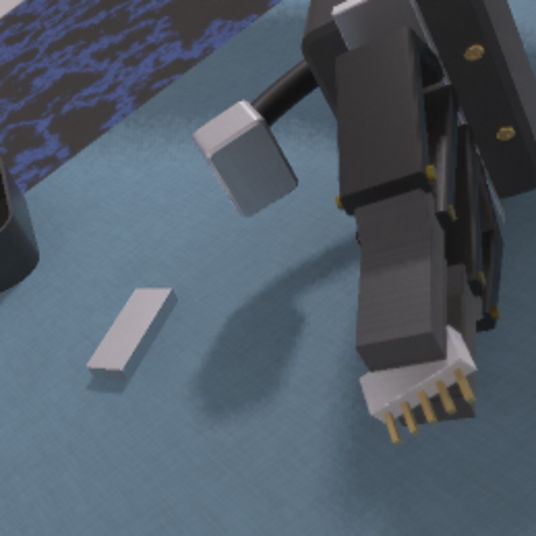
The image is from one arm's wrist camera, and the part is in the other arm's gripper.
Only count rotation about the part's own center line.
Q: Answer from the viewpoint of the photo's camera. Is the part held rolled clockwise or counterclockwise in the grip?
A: counterclockwise

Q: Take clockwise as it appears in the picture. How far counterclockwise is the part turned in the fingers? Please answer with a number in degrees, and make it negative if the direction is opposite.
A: 20
